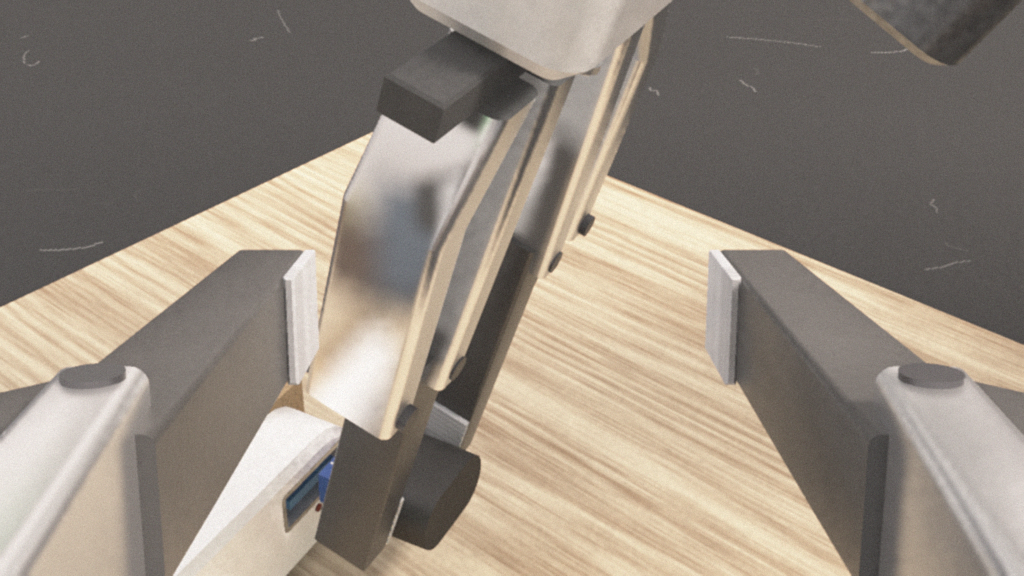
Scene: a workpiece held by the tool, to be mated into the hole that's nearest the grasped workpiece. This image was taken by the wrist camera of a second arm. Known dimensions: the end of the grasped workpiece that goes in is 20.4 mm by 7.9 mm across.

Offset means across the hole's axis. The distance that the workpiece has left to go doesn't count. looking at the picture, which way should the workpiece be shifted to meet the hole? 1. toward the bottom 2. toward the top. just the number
1
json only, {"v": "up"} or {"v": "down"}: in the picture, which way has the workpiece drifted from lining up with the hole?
{"v": "up"}
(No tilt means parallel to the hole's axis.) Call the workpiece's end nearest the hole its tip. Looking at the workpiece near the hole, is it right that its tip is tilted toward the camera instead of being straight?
Yes
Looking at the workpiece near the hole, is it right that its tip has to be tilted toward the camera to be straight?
No
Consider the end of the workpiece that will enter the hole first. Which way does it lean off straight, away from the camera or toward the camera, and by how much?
Toward the camera, 2°
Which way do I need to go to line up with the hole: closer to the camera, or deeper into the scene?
Deeper into the scene.
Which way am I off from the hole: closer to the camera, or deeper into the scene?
Closer to the camera.
